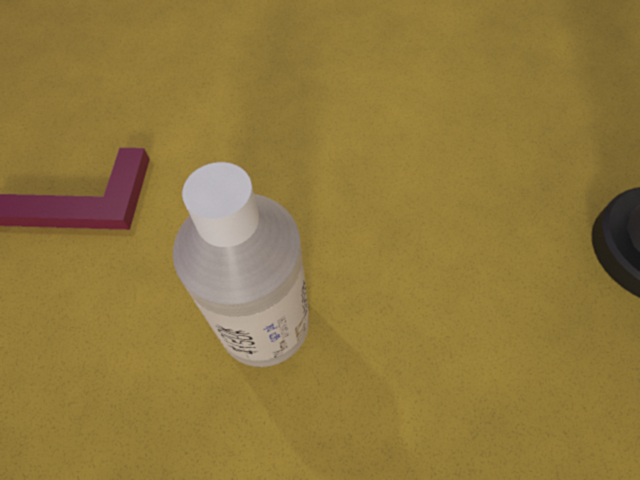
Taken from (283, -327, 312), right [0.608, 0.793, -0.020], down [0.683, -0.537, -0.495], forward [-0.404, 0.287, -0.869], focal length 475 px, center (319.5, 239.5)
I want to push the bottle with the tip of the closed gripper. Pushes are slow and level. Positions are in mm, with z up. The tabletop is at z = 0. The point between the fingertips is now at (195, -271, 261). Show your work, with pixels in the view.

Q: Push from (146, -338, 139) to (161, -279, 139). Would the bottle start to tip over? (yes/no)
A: Center of mass: (250, 283)
Path: (112, 233) to (248, 187)
The push is 139 mm up, and the edge of the base is 31 mm past the center of mass.
Tipping takes table friction over about 0.2, and most tables have more.
Answer: yes
